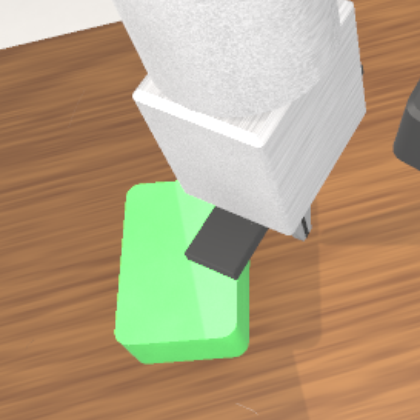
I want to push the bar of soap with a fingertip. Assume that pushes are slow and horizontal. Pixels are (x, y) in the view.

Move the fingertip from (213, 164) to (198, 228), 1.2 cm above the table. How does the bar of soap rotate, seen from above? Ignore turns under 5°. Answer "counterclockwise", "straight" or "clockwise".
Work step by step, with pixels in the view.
In the view, it goes mostly down.
The center of mass is at (187, 269).
The push's line passes through the center of mass.
Pushing down, through the center of mass, slides it with almost no turn.
Answer: straight
